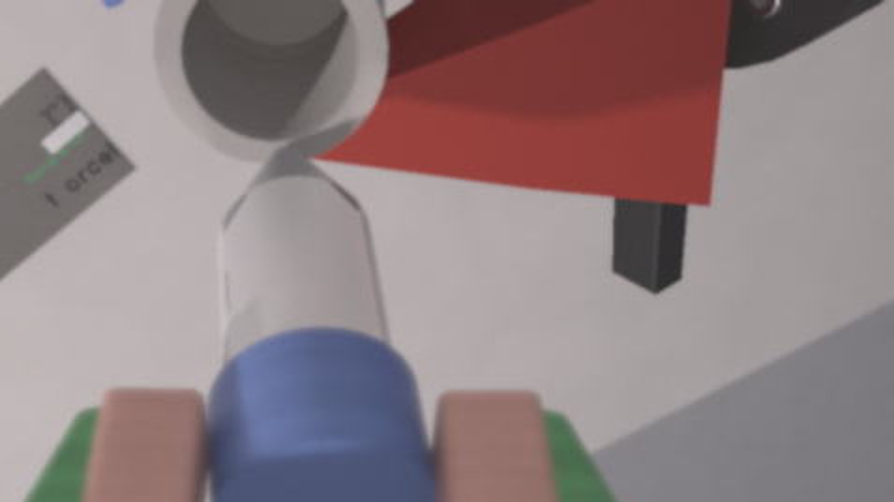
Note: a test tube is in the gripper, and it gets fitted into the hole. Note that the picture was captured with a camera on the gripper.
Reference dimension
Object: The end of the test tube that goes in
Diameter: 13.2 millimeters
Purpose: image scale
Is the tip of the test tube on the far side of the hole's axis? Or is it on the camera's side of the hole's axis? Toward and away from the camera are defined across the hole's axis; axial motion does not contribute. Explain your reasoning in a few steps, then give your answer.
Tip at [285, 162], hole at [270, 58]
Gap along the axis ≈ 1.1 mm
Pushed straight in, it lands at [286, 155]
Its miss has a component of 95.3 px away from the camera
Scale that way ≈ 10.48 px/mm
Offset = 95.3 / 10.48 = 9.1 mm
So: far side

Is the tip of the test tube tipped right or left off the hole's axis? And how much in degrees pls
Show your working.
Tip at [285, 162]
30 mm back along its center line: [311, 394]
If it were straight, that would be at [274, 385]
The difference has a component of 38.2 px right
At about 13.26 px/mm, that's 38.2 / 13.26 = 2.9 mm
Its rear end leans asin(2.9 / 30) = 6° that way, so its tip points left
So: left, 6 degrees

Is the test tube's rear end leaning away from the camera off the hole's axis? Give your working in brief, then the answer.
If it were straight, the test tube would be seen about 32° from end-on
It's seen about 34° from end-on
Its rear end leans 34 - 32 = 2° away from the camera, so its tip points towards the camera
So: yes

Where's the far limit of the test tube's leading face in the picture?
[284, 178]
